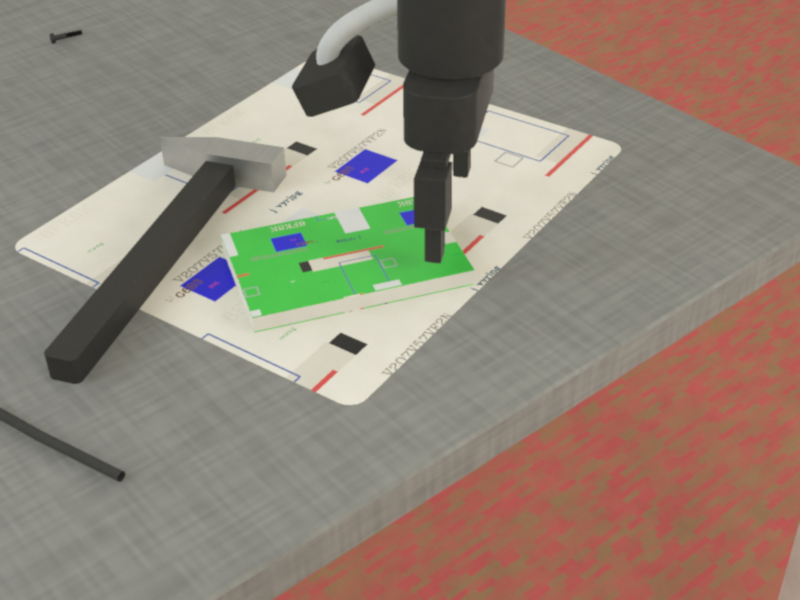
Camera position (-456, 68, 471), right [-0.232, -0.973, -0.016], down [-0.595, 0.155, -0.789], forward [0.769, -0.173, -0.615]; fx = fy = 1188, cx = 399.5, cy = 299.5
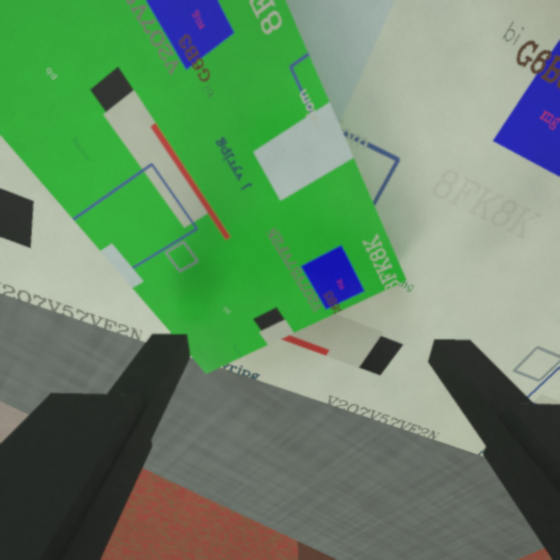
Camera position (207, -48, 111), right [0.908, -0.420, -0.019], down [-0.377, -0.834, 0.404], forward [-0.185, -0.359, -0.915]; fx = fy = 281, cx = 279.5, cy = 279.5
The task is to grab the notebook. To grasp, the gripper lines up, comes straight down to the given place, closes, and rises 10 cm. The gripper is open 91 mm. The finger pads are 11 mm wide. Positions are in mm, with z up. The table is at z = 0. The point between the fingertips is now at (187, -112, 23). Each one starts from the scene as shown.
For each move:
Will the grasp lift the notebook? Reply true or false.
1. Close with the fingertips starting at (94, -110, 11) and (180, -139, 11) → false
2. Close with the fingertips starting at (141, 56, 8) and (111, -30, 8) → false
